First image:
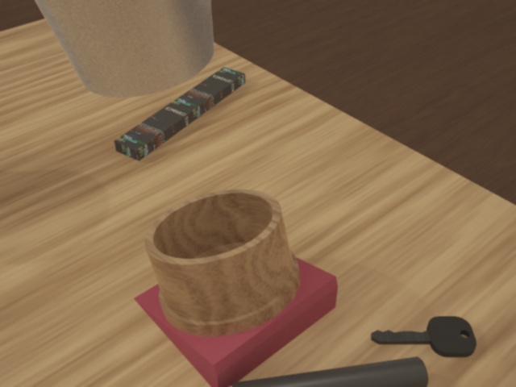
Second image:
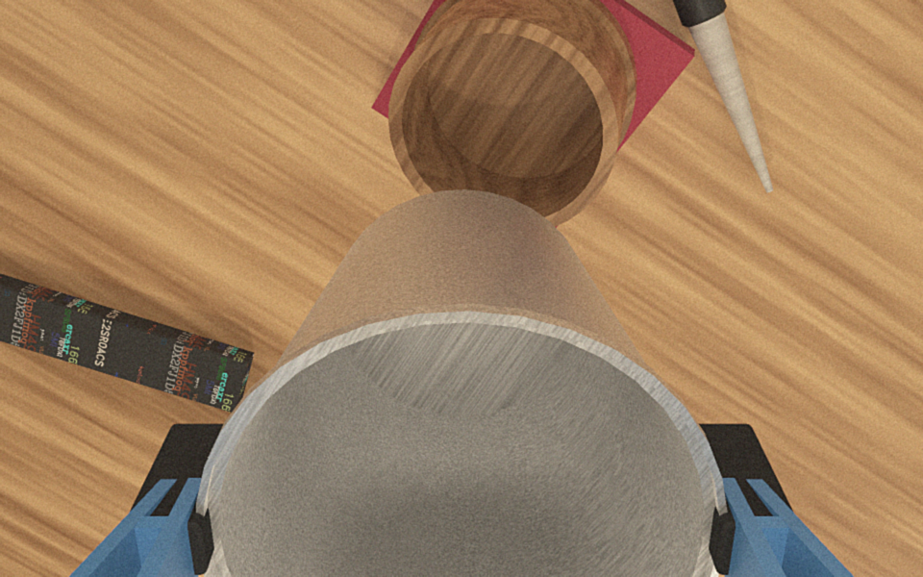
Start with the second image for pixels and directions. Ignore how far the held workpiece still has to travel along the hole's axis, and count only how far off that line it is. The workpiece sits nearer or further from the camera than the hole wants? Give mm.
Further, 1 mm.
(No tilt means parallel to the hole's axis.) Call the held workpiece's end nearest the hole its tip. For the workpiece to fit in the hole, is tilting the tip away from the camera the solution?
No
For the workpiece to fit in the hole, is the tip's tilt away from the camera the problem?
Yes
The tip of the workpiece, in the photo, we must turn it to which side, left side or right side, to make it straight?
right
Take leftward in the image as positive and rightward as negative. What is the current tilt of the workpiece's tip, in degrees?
9°
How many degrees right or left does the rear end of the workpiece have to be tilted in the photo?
9° left.
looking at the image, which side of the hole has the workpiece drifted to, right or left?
right
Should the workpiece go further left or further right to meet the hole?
left
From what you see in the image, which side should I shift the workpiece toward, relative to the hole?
The left
